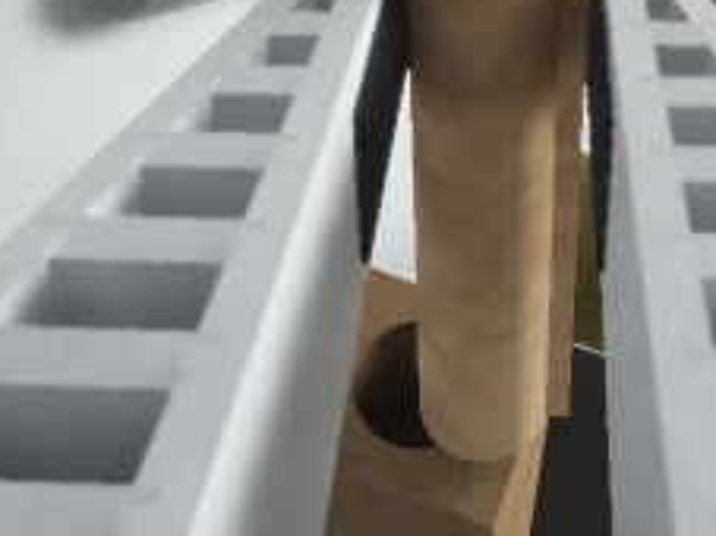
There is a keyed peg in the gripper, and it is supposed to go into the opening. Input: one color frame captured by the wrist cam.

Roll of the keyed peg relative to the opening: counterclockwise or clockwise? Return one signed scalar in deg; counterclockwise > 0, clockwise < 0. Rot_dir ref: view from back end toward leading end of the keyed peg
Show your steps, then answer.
Across its leading end, its midline runs from [410, 398] to [557, 402]
Matched to the opening, that would run from [416, 377] to [554, 424]
So it's rolled about 18° counterclockwise
=> 18

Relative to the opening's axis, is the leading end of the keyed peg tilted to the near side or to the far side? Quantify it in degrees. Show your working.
Leading end at [483, 400]
50 mm back along its center line: [485, 8]
If it were straight, that would be at [524, 46]
The difference has a component of 38.6 px to the far side
At about 7.99 px/mm, that's 38.6 / 7.99 = 4.8 mm
Its back end leans asin(4.8 / 50) = 6° that way, so its leading end points to the near side
=> near side, 6 degrees

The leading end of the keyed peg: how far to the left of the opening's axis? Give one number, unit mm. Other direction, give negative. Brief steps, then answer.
Leading end at [483, 400], opening at [419, 381]
Gap along the axis ≈ 0.9 mm
Pushed straight in, it lands at [483, 405]
Its miss has a component of 66.1 px right
Scale that way ≈ 9.27 px/mm
Offset = 66.1 / 9.27 = 7.1 mm
=> -7.1

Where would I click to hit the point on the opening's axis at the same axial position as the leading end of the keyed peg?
[419, 376]
